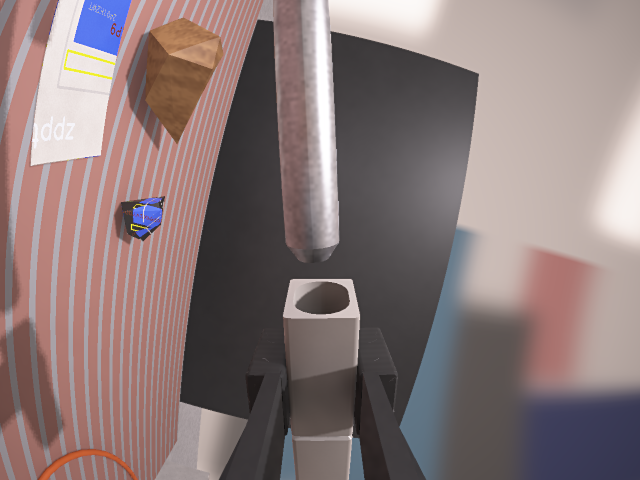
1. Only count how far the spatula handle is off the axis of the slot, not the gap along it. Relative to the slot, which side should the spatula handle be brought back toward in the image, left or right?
Right

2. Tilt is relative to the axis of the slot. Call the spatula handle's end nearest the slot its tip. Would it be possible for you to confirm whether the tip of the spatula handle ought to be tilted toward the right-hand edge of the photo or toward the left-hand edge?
It ought to be tilted toward the left-hand edge.

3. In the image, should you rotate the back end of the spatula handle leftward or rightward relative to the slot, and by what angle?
Rightward, 2.3°
